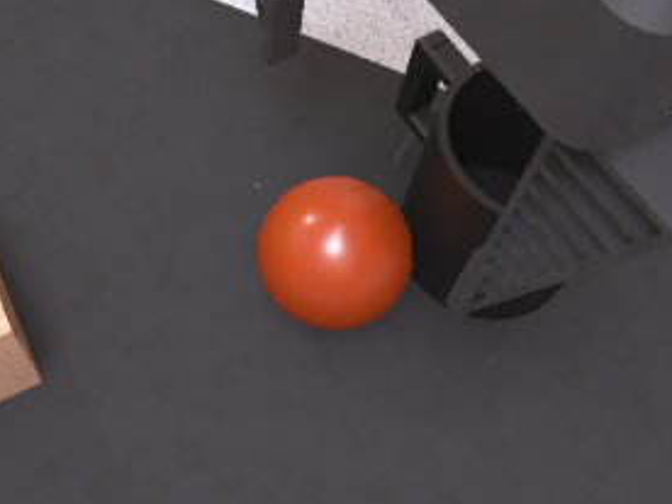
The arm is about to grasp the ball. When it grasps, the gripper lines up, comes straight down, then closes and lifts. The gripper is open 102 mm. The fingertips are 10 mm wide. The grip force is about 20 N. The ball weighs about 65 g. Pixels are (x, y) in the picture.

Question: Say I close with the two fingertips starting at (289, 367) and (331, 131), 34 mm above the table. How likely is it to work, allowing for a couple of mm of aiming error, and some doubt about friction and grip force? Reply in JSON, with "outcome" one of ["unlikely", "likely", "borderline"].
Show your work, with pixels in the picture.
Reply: Way in: clear.
The fingers overlap it by 25 mm from their tips.
Width at the pads: 56 mm
Once gripped, the pads press on it about 15° from head-on.
Weight: about 65 g
Center of mass: (334, 252), 9 mm horizontally from the middle of where it's gripped
The pads can hold that.
Answer: {"outcome": "likely"}
